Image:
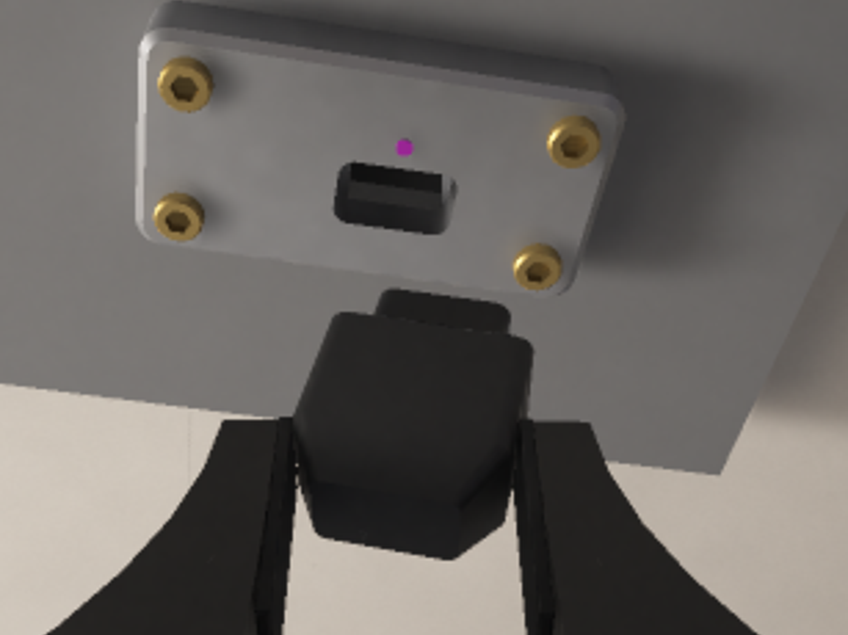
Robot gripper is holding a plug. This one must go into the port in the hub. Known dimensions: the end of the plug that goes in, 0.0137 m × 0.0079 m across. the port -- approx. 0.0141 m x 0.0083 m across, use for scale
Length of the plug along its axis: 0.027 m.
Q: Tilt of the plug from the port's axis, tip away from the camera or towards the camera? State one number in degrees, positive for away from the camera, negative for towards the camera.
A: -5

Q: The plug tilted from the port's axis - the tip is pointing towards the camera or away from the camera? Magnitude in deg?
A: 5° towards

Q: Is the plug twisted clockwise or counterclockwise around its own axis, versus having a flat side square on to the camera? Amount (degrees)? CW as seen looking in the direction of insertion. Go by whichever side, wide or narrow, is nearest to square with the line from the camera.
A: 11° counterclockwise

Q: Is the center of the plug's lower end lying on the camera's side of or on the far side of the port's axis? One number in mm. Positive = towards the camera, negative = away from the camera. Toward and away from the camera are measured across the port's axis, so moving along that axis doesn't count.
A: -0.9

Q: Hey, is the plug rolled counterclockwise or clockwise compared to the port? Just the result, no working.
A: Counterclockwise

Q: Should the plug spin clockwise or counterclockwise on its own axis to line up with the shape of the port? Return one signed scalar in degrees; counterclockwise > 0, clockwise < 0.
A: -9
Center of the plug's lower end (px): (444, 322)
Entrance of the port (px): (394, 199)
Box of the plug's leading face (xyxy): [380, 287, 510, 357]
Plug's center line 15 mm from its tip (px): (413, 426)
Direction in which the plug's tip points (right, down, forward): [0.24, -0.71, 0.66]
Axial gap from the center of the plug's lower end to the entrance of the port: 23.1 mm
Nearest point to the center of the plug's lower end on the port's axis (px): (392, 316)
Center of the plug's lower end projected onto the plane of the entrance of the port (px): (440, 205)
